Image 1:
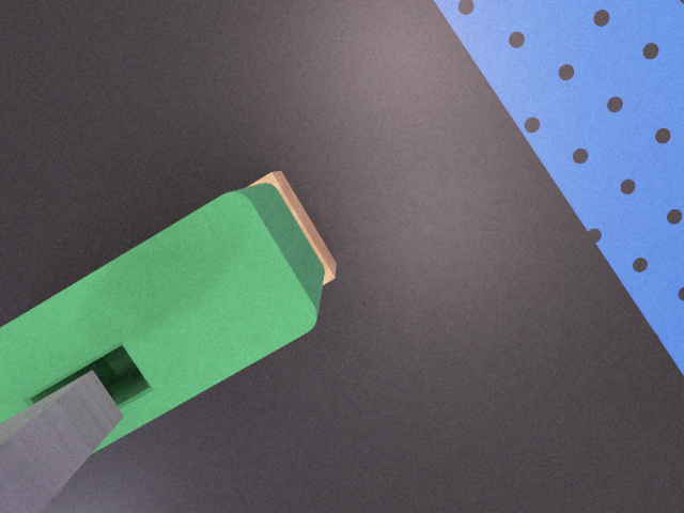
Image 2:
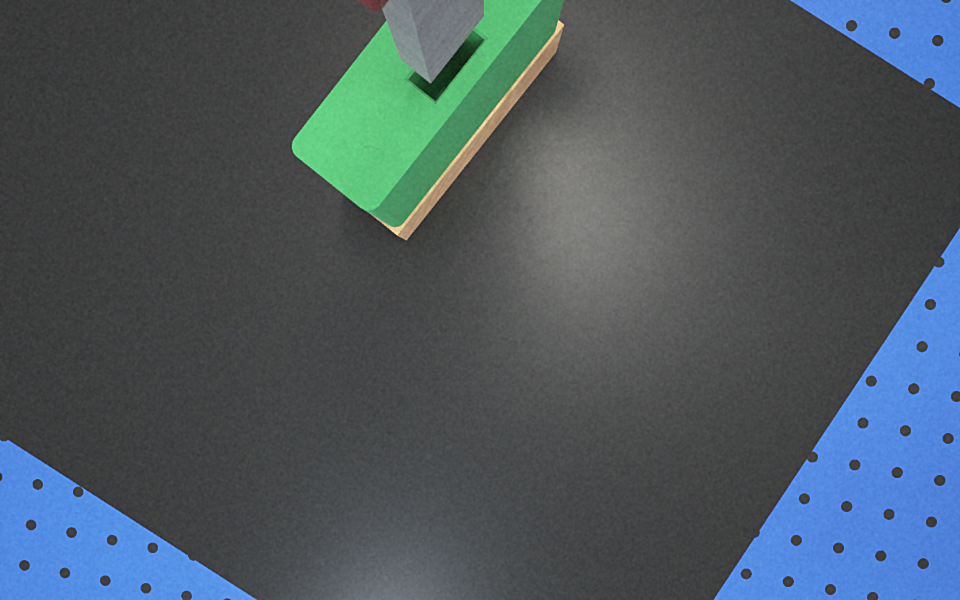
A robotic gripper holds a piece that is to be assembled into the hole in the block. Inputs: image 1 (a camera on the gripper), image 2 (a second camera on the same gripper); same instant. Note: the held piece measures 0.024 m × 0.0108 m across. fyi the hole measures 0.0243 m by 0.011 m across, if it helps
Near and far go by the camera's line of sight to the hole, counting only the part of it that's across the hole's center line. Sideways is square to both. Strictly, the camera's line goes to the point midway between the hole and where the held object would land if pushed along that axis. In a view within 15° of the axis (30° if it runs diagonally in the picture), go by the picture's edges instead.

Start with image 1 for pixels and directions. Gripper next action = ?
It's lined up and straight, so guide it straight in.
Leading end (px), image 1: [56, 422]
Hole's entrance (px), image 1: [88, 394]
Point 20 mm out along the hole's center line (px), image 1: [37, 440]
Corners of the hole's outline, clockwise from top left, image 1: [27, 400], [120, 346], [149, 388], [57, 440]
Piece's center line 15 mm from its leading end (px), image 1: [10, 464]
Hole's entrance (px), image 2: [446, 58]
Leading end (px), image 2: [442, 38]
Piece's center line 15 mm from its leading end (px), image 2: [437, 9]
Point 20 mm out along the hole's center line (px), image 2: [440, 25]
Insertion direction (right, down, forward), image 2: [0.02, -0.02, 1.00]
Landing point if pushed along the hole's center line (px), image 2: [445, 58]
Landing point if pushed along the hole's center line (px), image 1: [88, 394]
